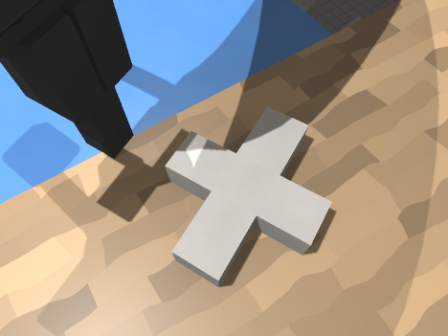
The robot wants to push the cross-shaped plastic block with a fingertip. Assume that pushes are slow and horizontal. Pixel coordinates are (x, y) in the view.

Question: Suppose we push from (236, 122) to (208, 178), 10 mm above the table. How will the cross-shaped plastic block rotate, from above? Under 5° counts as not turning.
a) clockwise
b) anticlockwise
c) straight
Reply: b
